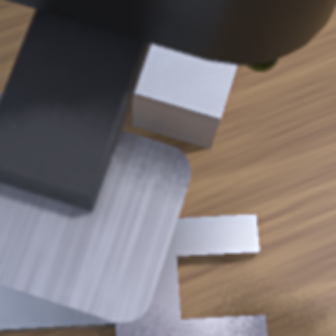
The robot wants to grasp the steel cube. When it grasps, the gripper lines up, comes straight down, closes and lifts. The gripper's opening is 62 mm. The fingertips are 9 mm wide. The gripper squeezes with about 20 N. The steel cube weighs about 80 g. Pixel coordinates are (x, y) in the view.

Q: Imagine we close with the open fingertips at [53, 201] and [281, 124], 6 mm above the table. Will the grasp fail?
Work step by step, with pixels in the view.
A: Way in: clear.
The fingers overlap it by 16 mm from their tips.
They meet a corner or a slope.
That's too steep for friction to hold.
Answer: Yes.
